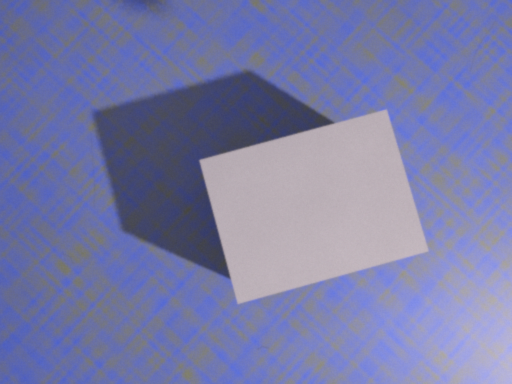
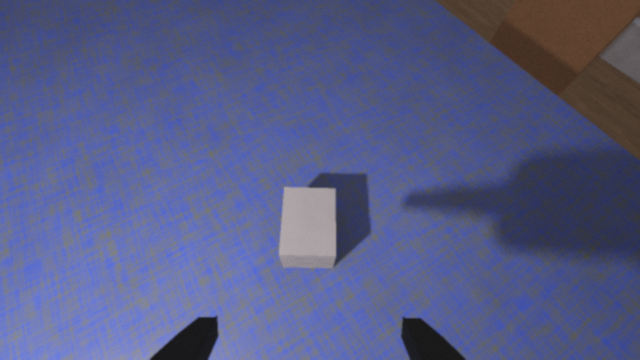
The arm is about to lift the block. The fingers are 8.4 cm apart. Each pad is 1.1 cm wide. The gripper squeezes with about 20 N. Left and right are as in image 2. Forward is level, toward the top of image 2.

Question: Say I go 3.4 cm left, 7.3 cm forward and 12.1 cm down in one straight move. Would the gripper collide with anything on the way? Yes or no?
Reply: Yes
